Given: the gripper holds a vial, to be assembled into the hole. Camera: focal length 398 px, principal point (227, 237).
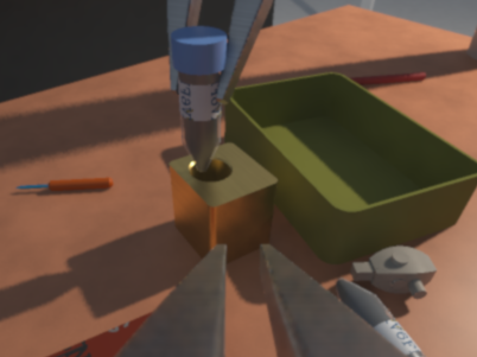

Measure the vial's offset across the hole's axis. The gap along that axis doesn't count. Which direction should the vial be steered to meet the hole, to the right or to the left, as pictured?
It should be steered to the right.
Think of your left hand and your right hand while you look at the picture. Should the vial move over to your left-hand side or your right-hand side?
It should move over to the right-hand side.
